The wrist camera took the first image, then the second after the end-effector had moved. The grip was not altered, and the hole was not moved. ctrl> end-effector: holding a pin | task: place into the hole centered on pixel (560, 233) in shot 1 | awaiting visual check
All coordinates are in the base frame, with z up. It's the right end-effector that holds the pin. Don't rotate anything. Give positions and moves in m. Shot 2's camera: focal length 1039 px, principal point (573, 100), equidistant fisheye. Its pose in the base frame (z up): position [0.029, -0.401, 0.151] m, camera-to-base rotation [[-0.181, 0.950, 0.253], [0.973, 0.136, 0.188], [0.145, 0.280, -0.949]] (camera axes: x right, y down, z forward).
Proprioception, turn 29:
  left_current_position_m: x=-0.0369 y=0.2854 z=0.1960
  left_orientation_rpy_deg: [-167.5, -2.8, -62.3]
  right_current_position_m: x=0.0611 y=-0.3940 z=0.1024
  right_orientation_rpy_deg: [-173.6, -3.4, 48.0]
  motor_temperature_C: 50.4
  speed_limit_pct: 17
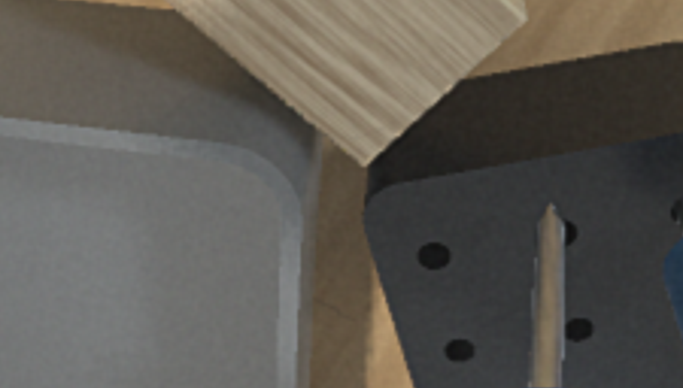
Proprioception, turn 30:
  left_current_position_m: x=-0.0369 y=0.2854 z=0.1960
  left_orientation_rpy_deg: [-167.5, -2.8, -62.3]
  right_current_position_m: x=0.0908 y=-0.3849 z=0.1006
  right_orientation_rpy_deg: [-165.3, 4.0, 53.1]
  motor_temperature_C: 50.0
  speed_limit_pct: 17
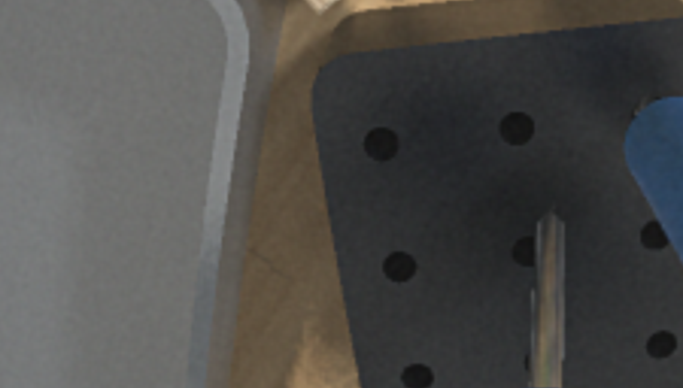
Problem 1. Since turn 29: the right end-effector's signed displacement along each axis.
x=0.0297 y=0.0091 z=-0.0018

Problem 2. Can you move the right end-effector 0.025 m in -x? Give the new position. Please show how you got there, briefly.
Now at x=0.0908 y=-0.3849 z=0.1006
Move by x=-0.0250 y=0.0000 z=0.0000
x: 0.0908 - 0.0250 = 0.0658
y: -0.3849 + 0.0000 = -0.3849
z: 0.1006 + 0.0000 = 0.1006
=> x=0.0658 y=-0.3849 z=0.1006
